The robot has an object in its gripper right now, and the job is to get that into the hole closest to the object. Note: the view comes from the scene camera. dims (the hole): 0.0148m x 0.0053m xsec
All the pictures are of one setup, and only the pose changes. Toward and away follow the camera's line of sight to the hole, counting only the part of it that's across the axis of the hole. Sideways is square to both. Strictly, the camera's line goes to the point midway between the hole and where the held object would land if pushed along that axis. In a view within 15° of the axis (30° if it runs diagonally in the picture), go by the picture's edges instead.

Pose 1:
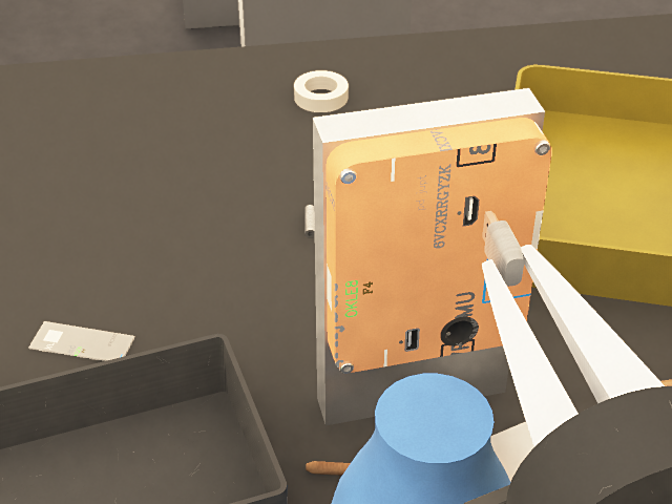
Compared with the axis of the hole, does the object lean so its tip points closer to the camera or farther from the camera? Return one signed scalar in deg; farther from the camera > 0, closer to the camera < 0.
-2
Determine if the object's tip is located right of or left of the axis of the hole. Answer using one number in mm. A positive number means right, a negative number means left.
3.9
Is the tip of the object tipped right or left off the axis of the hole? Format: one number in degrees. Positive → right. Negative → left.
1
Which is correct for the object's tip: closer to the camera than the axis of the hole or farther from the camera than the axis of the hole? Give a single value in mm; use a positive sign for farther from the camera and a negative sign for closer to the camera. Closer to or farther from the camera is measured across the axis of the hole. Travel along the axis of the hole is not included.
-1.3
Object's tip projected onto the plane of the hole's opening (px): (478, 204)
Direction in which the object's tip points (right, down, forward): [-0.24, -0.65, 0.72]
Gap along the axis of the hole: 13.0 mm

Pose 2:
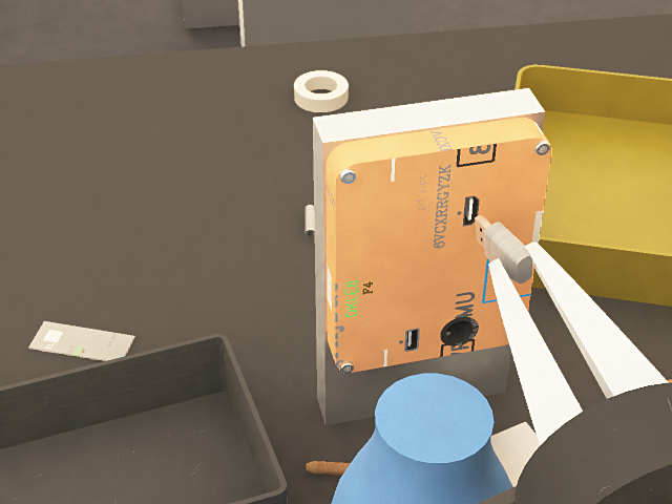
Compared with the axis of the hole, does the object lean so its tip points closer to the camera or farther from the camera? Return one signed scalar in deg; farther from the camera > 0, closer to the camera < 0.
-9
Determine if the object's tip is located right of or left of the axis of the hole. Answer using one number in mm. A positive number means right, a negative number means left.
0.0
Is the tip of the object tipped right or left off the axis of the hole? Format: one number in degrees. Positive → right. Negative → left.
-15
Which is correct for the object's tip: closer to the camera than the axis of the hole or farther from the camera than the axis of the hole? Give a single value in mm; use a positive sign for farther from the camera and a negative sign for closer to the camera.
0.0
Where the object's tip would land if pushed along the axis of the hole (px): (471, 210)
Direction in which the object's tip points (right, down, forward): [-0.51, -0.58, 0.63]
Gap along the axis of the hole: 11.0 mm

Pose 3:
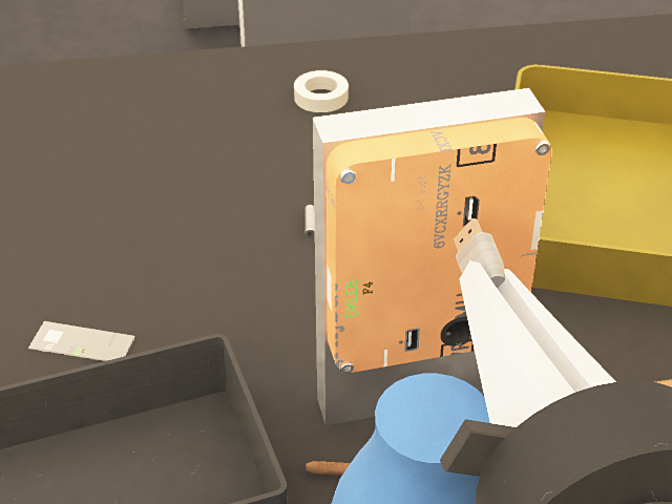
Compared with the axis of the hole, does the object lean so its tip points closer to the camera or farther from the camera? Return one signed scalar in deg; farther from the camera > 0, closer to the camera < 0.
-11
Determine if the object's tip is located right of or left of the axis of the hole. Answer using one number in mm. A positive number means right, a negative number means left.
-5.4
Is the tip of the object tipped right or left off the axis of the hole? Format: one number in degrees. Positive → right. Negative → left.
5
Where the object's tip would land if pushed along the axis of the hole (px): (458, 213)
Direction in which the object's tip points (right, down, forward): [-0.24, -0.77, 0.59]
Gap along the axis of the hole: 10.8 mm

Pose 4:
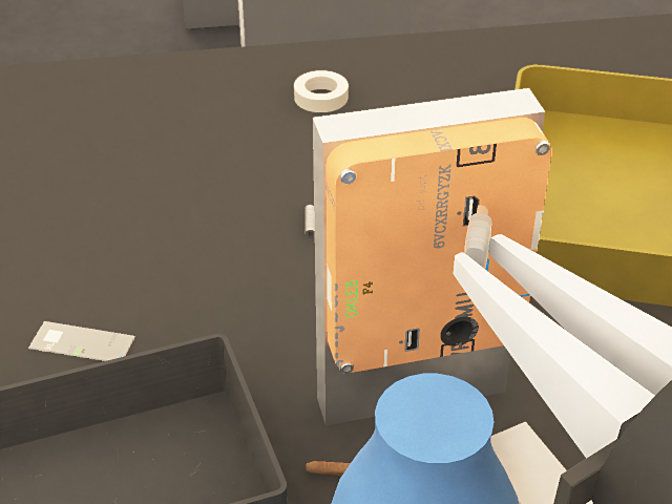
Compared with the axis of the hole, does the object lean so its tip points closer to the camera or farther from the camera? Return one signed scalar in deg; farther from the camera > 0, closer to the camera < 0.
15
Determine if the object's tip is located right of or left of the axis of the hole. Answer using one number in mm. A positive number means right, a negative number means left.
2.5
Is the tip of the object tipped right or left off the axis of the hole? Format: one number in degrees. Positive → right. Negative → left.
21
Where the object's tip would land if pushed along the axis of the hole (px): (477, 209)
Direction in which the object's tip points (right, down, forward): [0.21, -0.59, 0.78]
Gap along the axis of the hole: 6.3 mm

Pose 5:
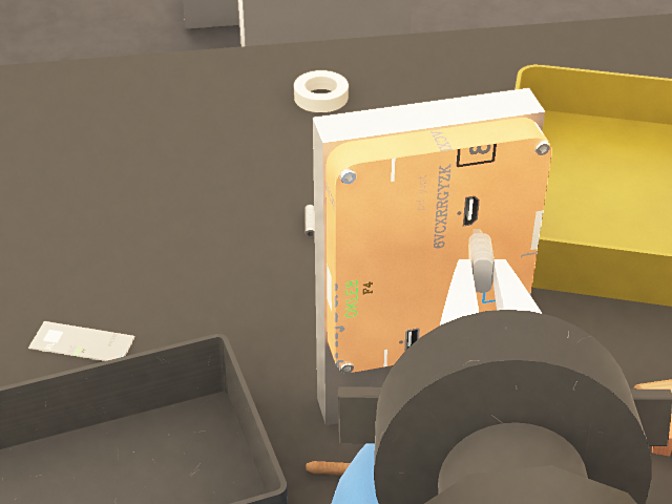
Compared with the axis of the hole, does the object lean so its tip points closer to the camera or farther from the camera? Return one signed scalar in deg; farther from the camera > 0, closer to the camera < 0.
21
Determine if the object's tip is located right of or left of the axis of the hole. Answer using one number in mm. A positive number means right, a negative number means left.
-4.0
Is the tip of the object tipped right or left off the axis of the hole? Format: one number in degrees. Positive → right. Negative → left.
8
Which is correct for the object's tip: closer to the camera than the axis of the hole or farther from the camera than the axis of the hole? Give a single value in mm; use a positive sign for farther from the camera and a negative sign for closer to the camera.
8.1
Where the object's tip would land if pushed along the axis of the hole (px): (469, 227)
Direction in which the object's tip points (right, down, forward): [0.05, -0.43, 0.90]
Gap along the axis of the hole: 11.6 mm

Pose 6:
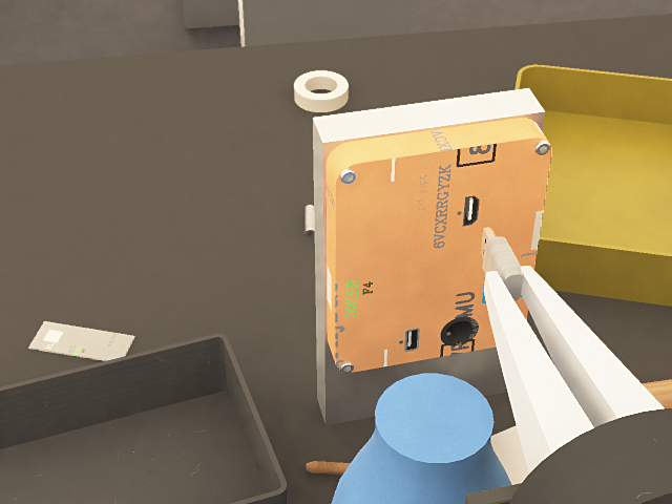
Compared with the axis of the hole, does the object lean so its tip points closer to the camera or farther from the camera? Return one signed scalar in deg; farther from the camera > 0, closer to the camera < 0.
0
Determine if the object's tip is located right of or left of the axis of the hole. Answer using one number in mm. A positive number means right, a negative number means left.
0.0
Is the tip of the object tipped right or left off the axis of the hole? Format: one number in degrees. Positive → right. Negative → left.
0
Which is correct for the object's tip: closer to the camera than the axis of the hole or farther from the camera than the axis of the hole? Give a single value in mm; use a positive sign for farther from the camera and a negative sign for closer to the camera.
0.0
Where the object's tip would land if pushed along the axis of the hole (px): (471, 210)
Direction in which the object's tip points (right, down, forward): [-0.24, -0.63, 0.74]
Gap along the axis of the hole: 19.9 mm

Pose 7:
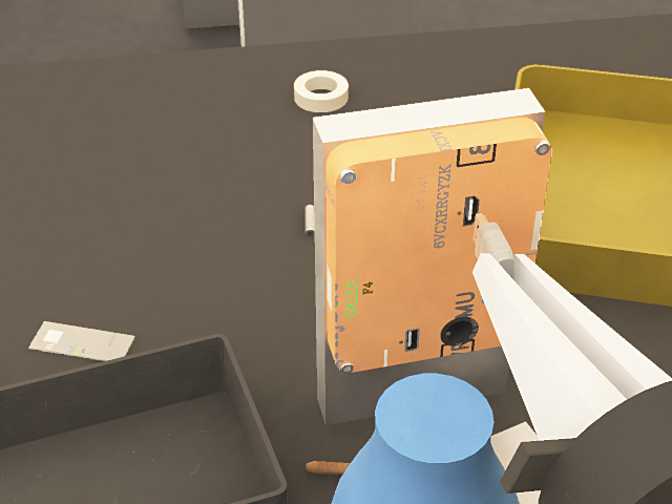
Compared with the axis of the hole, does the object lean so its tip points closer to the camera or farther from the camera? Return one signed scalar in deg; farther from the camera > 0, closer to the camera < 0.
0
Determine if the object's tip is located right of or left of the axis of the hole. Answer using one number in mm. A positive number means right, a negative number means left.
0.0
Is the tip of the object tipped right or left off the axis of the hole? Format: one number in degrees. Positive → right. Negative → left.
0
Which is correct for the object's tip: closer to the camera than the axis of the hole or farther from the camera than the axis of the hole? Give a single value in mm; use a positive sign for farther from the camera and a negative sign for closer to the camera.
-0.1
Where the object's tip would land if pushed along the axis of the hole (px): (471, 210)
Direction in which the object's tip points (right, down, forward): [-0.23, -0.63, 0.74]
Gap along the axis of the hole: 10.5 mm
